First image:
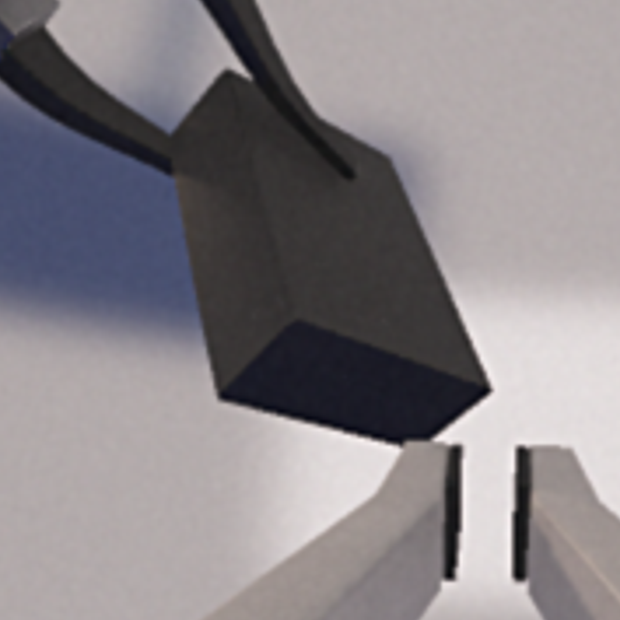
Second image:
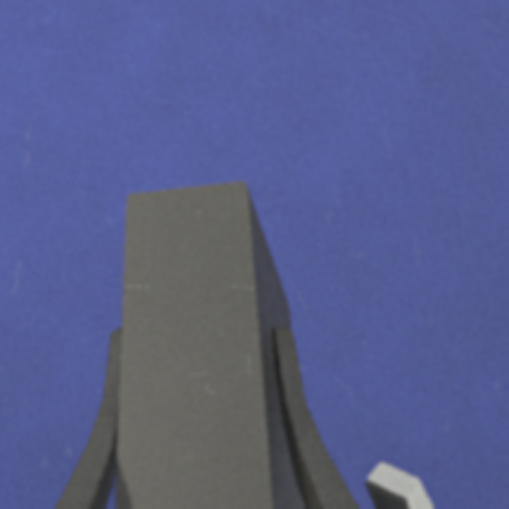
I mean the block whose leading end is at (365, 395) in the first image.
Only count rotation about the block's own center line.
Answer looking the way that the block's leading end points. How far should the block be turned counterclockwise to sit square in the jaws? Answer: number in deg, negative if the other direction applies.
-1
